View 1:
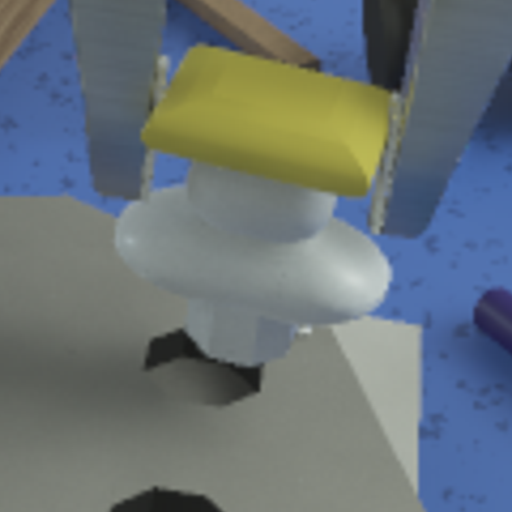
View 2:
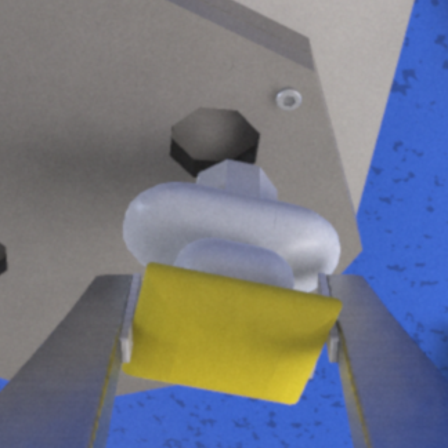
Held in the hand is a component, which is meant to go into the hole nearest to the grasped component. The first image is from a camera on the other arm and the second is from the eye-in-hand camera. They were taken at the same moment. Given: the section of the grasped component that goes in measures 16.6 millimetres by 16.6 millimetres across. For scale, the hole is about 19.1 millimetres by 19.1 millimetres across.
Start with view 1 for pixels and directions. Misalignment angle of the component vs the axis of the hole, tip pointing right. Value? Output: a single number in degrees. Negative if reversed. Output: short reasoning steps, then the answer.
Tip at (241, 332)
30 mm back along its center line: (266, 172)
If it were straight, that would be at (273, 175)
The difference has a component of 7.4 px left
At about 6.85 px/mm, that's 7.4 / 6.85 = 1.1 mm
Its back end leans asin(1.1 / 30) = 2° that way, so its tip points right
So: 2
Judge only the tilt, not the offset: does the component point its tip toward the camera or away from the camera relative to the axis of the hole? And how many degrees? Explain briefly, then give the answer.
Tip at (241, 332)
30 mm back along its center line: (266, 172)
If it were straight, that would be at (273, 175)
The difference has a component of 1.0 px away from the camera
At about 3.68 px/mm, that's 1.0 / 3.68 = 0.3 mm
Its back end leans asin(0.3 / 30) = 1° that way, so its tip points toward the camera
So: 1° toward
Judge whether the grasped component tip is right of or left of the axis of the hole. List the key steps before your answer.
Tip at (241, 332), hole at (204, 365)
Gap along the axis ≈ 11.0 mm
Pushed straight in, it lands at (230, 385)
Its miss has a component of 29.2 px right
Scale that way ≈ 6.19 px/mm
Offset = 29.2 / 6.19 = 4.7 mm
So: Right
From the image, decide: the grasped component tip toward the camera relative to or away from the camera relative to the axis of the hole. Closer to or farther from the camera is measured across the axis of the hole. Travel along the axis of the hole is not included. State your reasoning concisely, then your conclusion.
View 1: tip at (241, 332), hole at (204, 365)
View 2: tip at (234, 191), hole at (214, 144)
Let g be the gap along the axis, d the offset away from view 1's camera, and s the offset to the right in view 1
s ≈ 4.7 mm
In view 1 it looks 6.2 mm out along the axis: 0.77 g + 0.63 d - 0.01 s = 6.2
In view 2 it looks 9.7 mm out along the axis: 0.59 g - 0.8 d + 0.07 s = 9.7
Solving: g = 11.0 mm, d = -3.6 mm
So: Toward
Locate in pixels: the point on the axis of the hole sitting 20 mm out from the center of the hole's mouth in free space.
(222, 268)
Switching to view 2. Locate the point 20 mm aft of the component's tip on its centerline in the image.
(231, 258)
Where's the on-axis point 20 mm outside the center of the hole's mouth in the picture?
(212, 204)
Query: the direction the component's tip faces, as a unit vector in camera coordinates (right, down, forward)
[0.03, -0.58, 0.81]
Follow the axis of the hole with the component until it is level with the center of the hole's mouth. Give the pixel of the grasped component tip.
(234, 160)
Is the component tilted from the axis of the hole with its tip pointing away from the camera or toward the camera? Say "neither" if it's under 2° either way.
neither
